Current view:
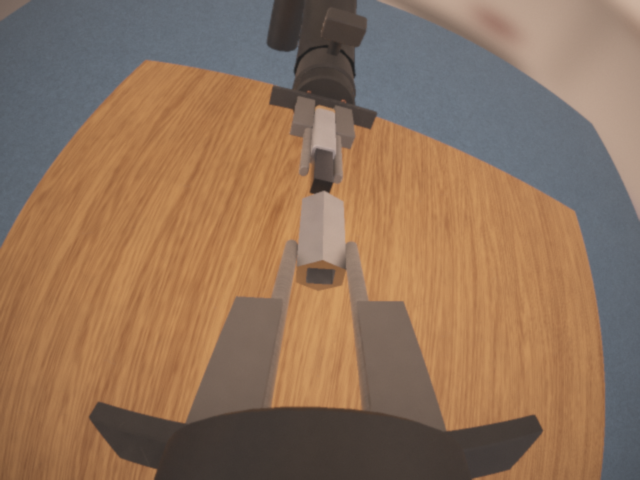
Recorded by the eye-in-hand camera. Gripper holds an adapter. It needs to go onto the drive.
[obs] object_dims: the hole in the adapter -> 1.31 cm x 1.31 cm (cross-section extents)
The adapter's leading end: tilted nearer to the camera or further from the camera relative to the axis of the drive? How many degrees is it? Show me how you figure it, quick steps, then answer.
If it were straight, the adapter would be seen about 43° from end-on
It's seen about 43° from end-on
Its rear end leans 43 - 43 = 0°
So: 0°

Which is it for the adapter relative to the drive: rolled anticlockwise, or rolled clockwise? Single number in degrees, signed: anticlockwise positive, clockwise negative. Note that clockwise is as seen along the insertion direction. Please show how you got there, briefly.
Across its leading end, its midline runs from (301, 206) to (341, 209)
Matched to the drive, that would run from (302, 204) to (341, 212)
So it's rolled about 10° anticlockwise
So: 10

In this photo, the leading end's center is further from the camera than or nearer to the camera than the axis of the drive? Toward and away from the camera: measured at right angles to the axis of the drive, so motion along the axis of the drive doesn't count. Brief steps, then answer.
Leading end at (321, 208), drive at (321, 187)
Gap along the axis ≈ 23.8 mm
Pushed straight on, it lands at (322, 182)
Its miss has a component of 5.6 px nearer to the camera
Scale that way ≈ 1.25 px/mm
Offset = 5.6 / 1.25 = 4.5 mm
So: Nearer

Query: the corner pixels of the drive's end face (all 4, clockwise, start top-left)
(313, 178), (333, 182), (328, 197), (309, 193)

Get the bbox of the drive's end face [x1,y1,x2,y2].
[309, 178, 333, 197]

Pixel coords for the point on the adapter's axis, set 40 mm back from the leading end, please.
(320, 265)

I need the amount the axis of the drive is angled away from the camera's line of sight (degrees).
39°

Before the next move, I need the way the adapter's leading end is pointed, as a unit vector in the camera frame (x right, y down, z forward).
[0.02, -0.76, 0.65]

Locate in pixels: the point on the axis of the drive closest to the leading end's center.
(320, 213)
